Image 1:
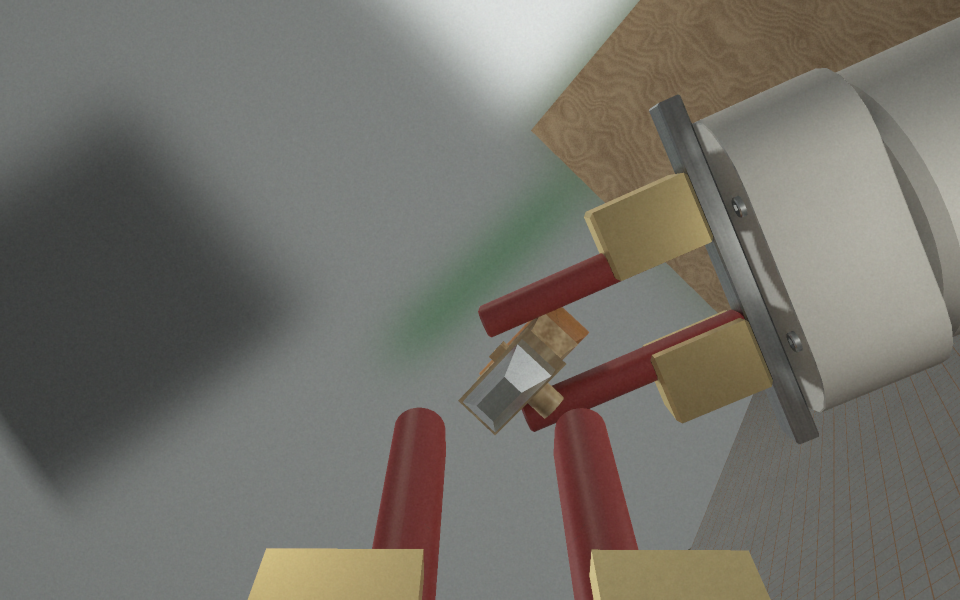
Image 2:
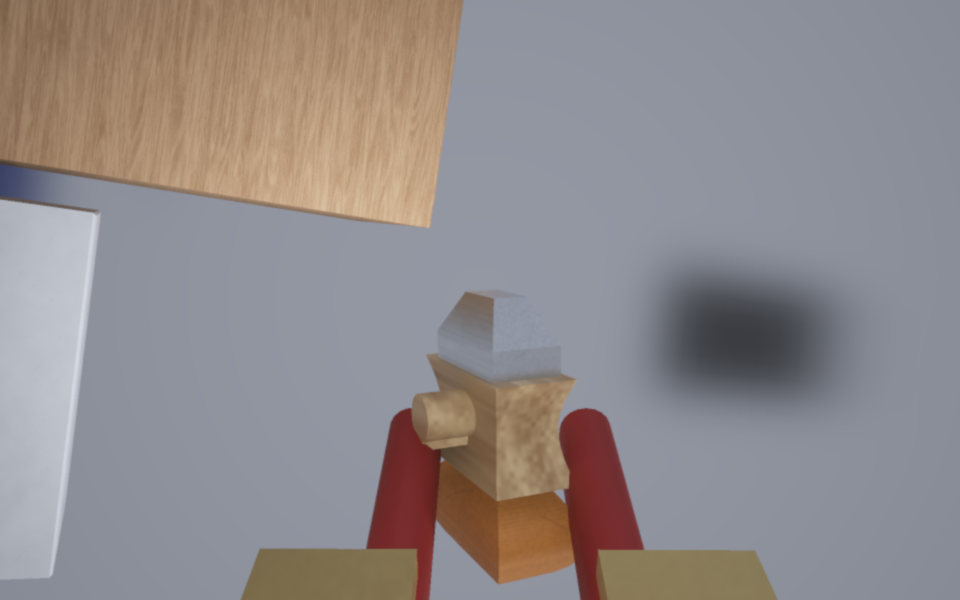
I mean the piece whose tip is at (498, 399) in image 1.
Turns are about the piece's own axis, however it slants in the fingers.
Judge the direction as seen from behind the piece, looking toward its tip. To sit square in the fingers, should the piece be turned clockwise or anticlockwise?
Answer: Anticlockwise

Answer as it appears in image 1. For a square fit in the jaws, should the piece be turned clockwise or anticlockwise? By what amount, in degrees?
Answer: Clockwise, 24 degrees
